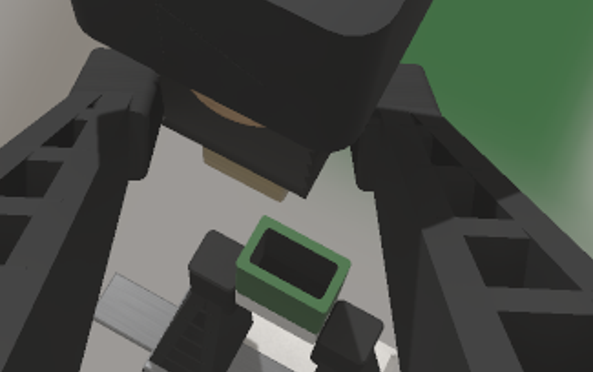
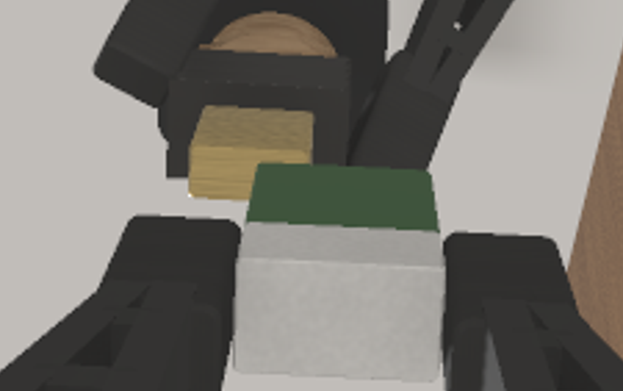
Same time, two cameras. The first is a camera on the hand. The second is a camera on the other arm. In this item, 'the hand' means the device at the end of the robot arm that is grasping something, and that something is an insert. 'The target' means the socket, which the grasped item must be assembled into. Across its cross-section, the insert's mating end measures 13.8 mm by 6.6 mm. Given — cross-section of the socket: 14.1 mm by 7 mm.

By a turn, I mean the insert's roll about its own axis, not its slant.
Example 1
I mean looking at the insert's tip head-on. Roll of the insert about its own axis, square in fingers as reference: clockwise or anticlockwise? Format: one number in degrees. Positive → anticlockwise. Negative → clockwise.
26
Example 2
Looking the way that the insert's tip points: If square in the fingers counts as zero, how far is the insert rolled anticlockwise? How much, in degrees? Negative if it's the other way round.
-26
